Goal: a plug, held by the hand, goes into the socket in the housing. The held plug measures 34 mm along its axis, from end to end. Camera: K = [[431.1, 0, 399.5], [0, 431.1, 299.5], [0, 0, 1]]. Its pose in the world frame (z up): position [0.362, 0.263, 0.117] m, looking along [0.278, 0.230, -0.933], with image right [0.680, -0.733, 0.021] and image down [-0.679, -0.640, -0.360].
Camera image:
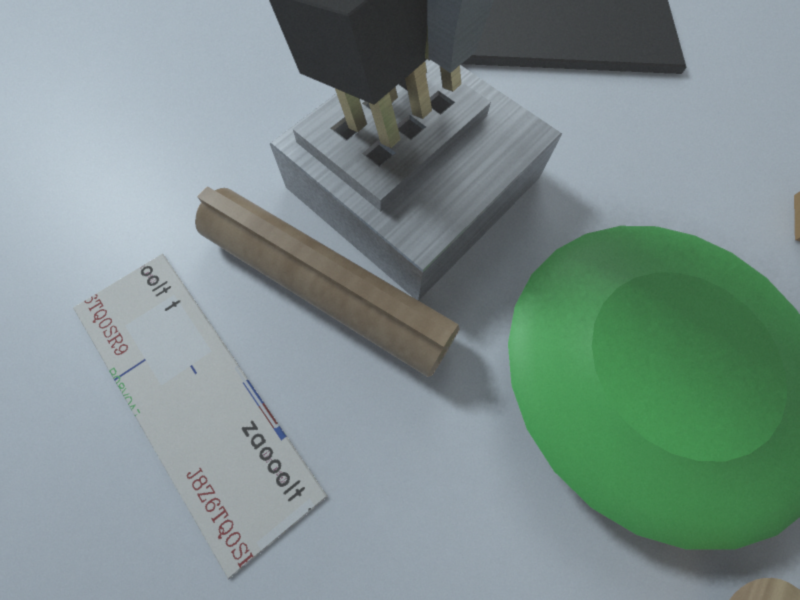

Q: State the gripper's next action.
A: Tilt the plug's upper end 13.0° right and 9.6° closer to the camera, pivoting on its bottom. Shift the plug 3.0 mm left and 0.8 mm farther from the camera. Then push it straight in.

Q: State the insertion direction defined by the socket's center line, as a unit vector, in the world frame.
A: [0.00, 0.00, -1.00]

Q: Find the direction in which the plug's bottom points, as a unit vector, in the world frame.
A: [0.03, -0.28, -0.96]

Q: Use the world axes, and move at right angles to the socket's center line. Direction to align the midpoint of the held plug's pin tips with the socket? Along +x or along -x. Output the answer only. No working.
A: -x
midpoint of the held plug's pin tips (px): [405, 106]
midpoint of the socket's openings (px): [393, 115]
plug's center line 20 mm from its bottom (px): [387, 27]
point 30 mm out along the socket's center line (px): [395, 4]
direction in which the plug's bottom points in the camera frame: [0.20, 0.50, 0.84]
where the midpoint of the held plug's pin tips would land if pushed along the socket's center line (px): [404, 117]
